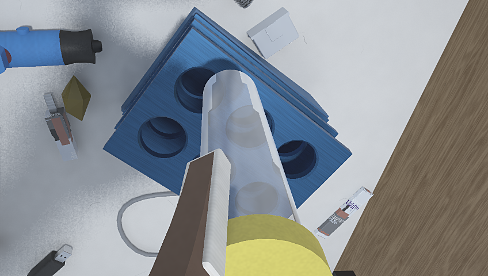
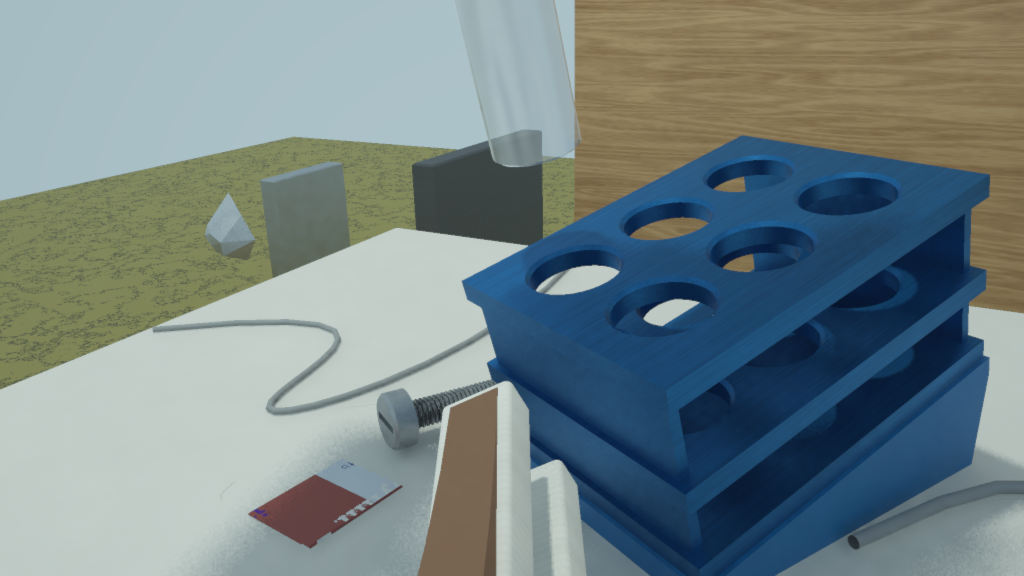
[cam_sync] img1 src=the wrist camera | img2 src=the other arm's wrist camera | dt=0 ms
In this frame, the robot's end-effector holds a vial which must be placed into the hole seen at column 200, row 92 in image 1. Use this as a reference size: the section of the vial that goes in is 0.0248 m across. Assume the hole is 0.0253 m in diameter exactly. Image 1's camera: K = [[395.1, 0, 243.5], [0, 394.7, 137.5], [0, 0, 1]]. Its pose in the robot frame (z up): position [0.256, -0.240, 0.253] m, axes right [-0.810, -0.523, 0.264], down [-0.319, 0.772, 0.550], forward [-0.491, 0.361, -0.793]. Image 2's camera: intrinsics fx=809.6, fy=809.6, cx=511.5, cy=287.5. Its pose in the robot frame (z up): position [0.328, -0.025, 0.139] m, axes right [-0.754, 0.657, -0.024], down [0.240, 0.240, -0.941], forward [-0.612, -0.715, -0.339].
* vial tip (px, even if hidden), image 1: (230, 95)
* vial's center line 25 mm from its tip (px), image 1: (233, 116)
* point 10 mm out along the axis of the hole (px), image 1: (199, 98)
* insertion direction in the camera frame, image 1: [-0.07, -0.42, 0.90]
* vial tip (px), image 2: (537, 151)
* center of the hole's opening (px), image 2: (574, 268)
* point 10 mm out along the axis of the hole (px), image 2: (566, 235)
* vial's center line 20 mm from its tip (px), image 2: (521, 79)
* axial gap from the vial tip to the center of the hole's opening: 29.2 mm
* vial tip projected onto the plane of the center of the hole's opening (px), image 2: (559, 245)
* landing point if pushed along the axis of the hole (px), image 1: (228, 77)
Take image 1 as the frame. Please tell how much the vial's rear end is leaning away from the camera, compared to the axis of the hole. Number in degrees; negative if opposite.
1
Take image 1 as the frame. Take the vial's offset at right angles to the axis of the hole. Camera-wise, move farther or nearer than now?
Farther
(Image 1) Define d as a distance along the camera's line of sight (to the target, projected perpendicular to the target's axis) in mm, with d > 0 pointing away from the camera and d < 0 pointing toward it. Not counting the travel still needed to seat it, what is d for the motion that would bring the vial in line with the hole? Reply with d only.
8.1
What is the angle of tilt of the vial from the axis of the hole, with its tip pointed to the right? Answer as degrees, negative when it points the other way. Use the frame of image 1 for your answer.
0
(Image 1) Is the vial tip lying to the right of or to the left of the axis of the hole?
right
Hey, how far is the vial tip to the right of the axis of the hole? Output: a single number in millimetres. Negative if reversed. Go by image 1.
14.6
